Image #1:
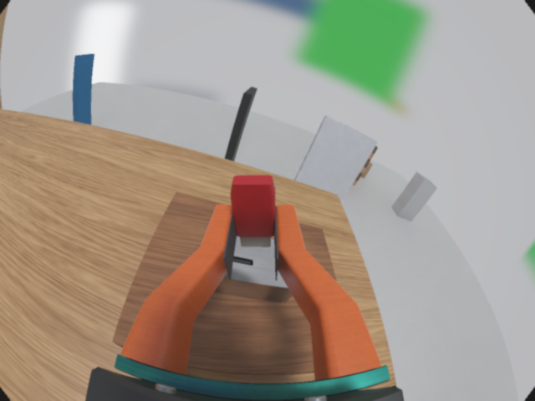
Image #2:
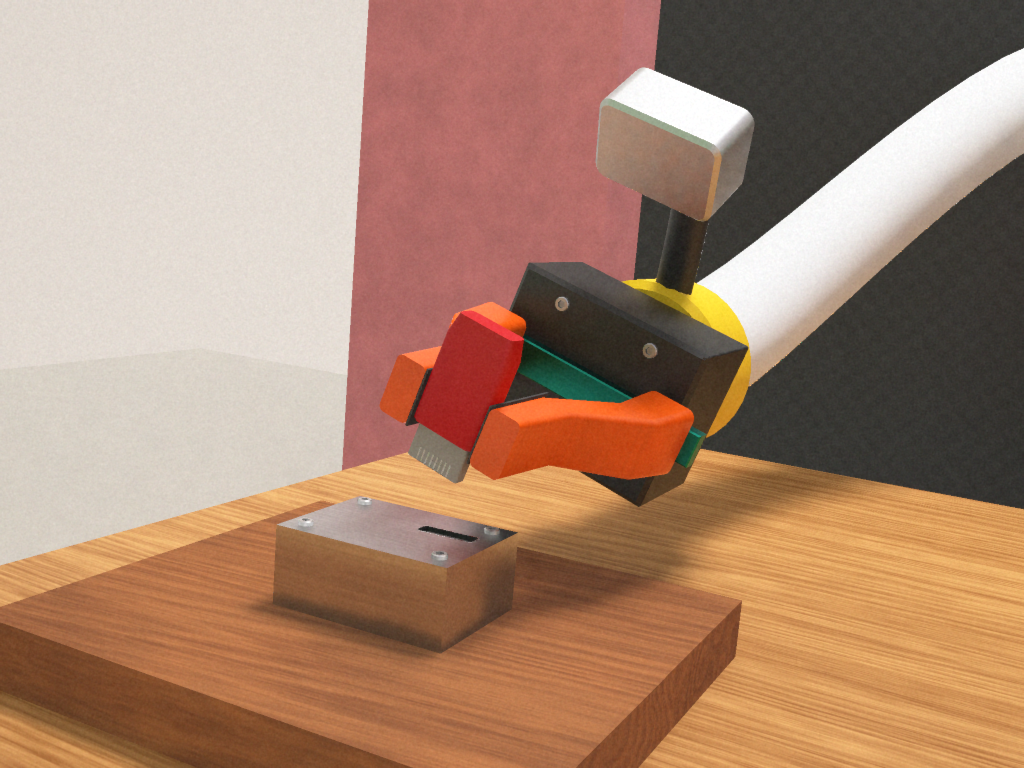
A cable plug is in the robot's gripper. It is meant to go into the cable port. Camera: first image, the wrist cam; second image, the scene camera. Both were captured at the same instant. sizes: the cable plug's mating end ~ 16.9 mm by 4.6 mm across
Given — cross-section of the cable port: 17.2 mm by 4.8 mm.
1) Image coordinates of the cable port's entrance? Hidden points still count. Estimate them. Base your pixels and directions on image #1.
[239, 260]
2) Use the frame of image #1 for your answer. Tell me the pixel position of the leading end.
[256, 244]
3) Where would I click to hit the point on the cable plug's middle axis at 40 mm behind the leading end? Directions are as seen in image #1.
[252, 185]
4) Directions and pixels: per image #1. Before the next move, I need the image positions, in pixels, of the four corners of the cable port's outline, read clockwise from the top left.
[227, 254], [253, 259], [253, 266], [226, 260]
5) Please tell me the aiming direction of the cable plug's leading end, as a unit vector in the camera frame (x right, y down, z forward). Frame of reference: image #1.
[0.00, 0.79, 0.61]
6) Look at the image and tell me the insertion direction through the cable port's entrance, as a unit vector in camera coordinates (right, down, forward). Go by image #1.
[-0.33, 0.75, 0.57]
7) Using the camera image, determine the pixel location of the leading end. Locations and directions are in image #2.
[435, 467]
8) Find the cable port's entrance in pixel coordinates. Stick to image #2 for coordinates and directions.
[447, 533]
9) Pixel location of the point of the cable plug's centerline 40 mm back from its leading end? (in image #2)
[488, 335]
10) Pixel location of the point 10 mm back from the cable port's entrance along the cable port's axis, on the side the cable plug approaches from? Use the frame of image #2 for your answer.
[450, 498]
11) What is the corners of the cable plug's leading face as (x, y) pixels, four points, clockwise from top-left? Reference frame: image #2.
[406, 453], [415, 451], [463, 481], [455, 484]
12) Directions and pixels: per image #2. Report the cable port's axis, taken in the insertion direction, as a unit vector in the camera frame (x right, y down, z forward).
[-0.08, 0.98, 0.17]
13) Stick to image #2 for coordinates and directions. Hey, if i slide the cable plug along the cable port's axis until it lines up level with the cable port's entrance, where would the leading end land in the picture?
[430, 530]
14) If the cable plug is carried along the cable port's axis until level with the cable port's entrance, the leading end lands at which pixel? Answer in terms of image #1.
[247, 261]
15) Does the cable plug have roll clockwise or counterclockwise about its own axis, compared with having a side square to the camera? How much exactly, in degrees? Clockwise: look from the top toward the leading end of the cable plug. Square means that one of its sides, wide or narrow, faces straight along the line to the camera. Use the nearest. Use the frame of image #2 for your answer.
clockwise, 25.4 degrees
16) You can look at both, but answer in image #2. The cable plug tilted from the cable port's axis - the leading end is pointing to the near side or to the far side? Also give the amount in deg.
far side, 9.7 degrees
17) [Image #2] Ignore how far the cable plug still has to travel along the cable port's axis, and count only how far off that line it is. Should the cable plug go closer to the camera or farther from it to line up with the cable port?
Closer
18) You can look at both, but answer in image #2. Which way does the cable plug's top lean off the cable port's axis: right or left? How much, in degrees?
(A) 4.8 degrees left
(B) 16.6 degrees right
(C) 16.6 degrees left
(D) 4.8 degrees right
B
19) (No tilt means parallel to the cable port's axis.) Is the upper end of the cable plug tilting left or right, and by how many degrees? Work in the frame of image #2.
Right, 16.6 degrees
